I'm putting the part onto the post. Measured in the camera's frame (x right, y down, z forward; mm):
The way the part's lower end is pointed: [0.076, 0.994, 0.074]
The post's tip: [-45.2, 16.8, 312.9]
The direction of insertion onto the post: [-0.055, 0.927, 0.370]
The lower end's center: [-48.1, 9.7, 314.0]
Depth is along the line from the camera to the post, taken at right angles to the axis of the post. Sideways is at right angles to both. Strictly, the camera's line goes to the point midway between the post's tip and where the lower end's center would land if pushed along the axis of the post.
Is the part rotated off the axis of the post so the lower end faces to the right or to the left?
Right
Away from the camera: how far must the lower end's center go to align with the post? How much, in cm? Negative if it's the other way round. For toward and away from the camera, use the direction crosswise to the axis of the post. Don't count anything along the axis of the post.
-0.41
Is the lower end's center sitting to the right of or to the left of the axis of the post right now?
Left
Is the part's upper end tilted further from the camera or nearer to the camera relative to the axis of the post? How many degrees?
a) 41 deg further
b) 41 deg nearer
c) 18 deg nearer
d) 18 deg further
d
